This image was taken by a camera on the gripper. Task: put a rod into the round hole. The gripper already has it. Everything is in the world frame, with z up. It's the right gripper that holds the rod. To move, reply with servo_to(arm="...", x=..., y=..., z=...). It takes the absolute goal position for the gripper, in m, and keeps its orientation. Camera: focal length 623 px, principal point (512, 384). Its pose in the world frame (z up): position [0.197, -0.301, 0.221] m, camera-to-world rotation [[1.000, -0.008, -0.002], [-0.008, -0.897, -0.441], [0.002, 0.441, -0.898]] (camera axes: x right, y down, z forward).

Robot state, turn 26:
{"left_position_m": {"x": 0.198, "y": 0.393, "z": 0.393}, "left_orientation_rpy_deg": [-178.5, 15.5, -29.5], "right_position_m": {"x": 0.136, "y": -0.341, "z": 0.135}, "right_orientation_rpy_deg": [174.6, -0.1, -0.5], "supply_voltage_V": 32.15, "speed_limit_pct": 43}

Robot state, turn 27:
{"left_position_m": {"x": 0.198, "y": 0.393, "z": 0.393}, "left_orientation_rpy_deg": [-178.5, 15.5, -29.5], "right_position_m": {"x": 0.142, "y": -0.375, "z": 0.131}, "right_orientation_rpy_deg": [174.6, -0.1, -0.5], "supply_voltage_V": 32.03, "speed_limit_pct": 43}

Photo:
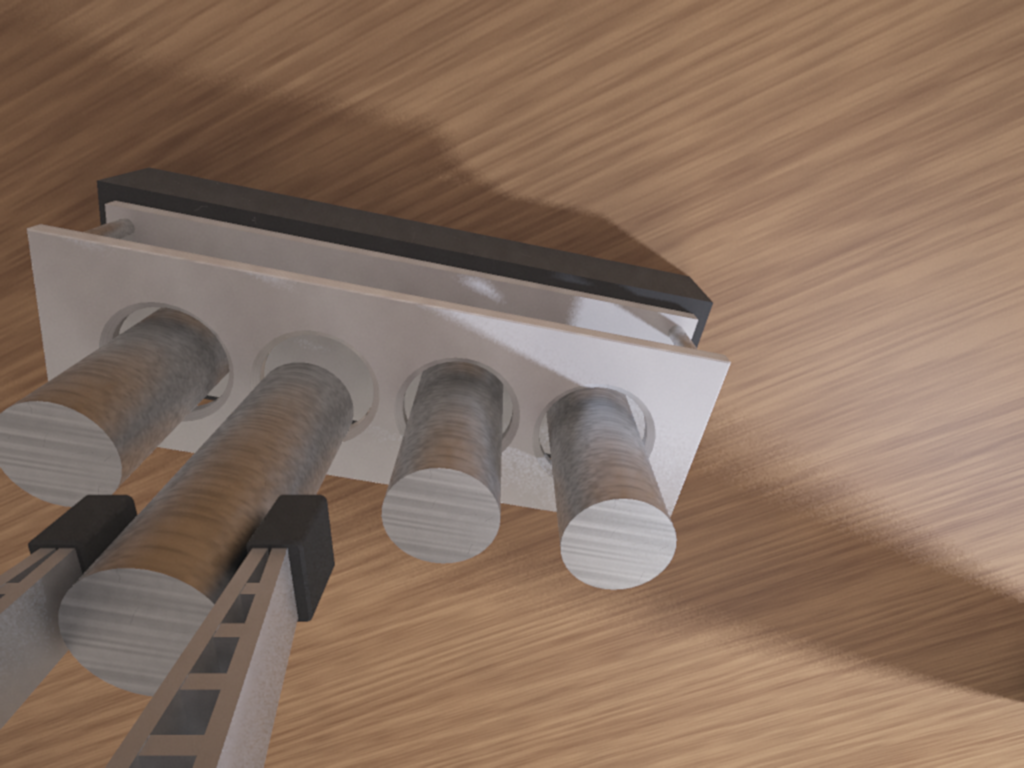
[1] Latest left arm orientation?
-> [-178.5, 15.5, -29.5]

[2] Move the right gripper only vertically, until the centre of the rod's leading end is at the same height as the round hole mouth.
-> servo_to(arm="right", x=0.142, y=-0.375, z=0.123)

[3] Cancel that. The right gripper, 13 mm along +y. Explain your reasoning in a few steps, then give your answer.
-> Now at {"x": 0.142, "y": -0.375, "z": 0.131}
Move by {"x": 0.000, "y": 0.013, "z": 0.000}
x: 0.142 + 0.000 = 0.142
y: -0.375 + 0.013 = -0.362
z: 0.131 + 0.000 = 0.131
Answer: servo_to(arm="right", x=0.142, y=-0.362, z=0.131)
